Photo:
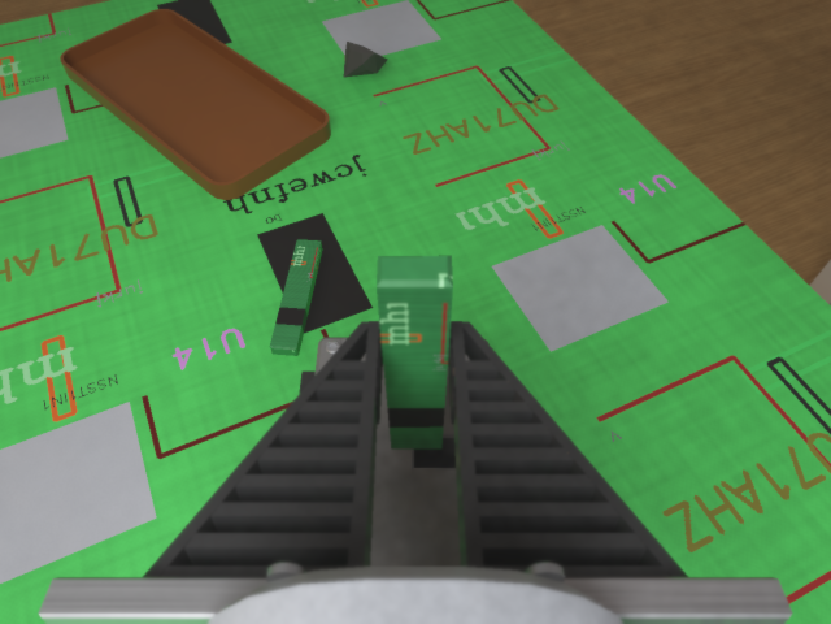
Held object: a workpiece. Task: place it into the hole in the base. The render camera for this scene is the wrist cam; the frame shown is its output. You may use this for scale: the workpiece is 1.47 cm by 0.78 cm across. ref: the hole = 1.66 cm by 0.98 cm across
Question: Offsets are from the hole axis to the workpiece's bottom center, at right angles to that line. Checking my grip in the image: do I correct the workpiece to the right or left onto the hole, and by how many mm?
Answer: Right, 7.6 mm

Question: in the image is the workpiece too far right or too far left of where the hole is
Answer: too far left
